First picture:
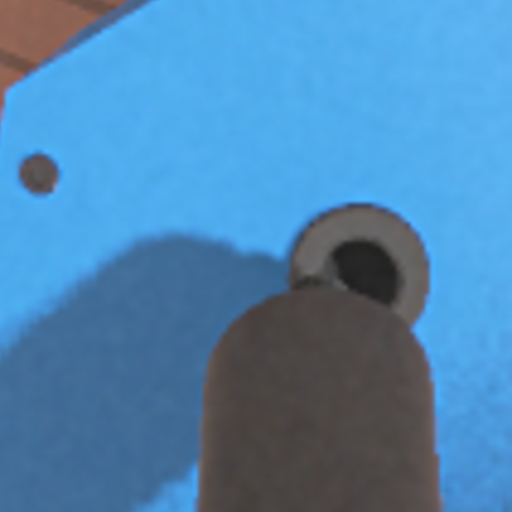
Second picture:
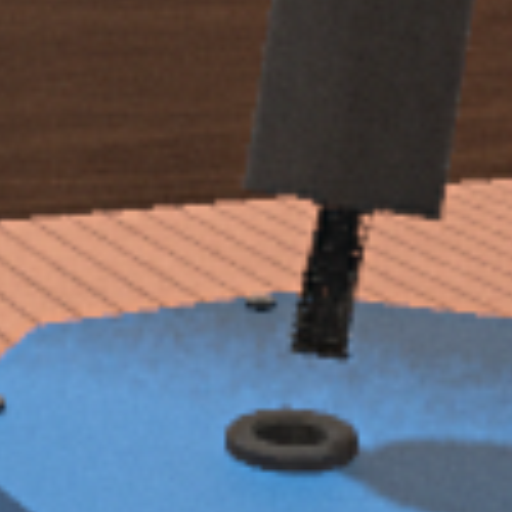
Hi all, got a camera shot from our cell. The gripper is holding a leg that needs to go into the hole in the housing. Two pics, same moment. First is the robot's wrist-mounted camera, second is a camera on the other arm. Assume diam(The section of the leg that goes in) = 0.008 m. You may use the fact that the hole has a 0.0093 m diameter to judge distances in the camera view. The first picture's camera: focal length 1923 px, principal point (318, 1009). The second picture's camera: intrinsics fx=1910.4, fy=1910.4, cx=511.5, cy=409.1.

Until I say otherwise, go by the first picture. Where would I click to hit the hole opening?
(358, 282)
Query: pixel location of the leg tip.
(318, 305)
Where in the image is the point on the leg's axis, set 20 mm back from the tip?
(318, 403)
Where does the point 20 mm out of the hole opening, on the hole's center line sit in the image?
(347, 330)
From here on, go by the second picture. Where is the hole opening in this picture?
(292, 430)
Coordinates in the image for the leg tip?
(319, 354)
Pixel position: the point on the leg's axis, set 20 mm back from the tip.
(344, 192)
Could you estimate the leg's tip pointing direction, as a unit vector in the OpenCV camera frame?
[-0.16, 0.98, 0.10]
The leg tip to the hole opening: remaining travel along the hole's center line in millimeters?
11.1 mm
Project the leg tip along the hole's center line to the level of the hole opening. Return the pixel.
(314, 439)
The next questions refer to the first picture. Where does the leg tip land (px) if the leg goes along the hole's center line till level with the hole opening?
(326, 279)
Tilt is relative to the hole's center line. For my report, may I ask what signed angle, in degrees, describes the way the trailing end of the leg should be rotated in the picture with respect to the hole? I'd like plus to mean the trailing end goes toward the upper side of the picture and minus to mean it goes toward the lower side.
+14°
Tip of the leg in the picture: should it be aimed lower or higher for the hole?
lower
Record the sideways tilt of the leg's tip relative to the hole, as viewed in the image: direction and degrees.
Left, 4°
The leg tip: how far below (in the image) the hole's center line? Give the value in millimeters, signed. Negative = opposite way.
-0.2
